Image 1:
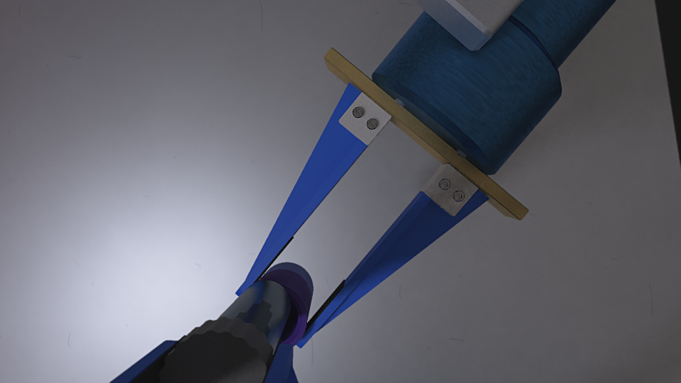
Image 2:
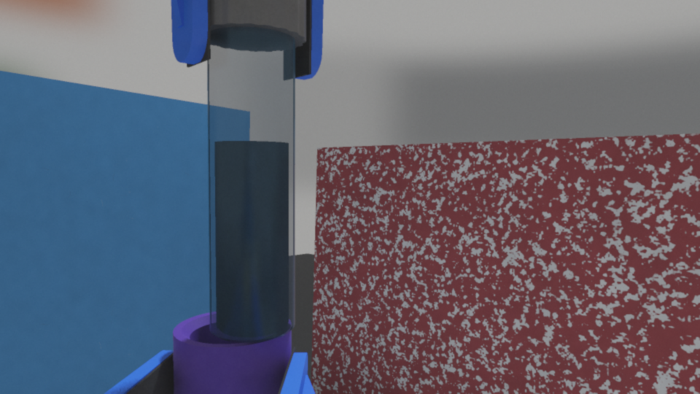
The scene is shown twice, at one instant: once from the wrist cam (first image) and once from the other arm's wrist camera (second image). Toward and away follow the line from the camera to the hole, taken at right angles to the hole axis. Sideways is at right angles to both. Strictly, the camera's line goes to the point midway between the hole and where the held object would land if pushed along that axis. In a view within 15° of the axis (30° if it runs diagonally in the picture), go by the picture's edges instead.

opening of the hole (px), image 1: (271, 318)
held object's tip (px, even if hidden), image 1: (265, 305)
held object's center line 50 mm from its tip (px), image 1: (244, 338)
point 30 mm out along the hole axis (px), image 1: (261, 339)
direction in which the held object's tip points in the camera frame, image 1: [-0.01, 0.02, 1.00]
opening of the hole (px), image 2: (233, 325)
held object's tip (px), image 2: (253, 329)
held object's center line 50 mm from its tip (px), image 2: (252, 141)
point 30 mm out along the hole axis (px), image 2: (232, 217)
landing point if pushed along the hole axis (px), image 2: (253, 329)
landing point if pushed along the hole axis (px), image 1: (265, 305)

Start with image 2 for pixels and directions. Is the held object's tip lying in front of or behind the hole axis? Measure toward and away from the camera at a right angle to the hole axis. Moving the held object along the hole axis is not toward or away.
in front

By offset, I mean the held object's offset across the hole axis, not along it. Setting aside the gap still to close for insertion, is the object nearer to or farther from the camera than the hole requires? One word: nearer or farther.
nearer

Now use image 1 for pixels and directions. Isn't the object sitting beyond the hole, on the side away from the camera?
No

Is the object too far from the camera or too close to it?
Too close to the camera, by 4.1 mm.
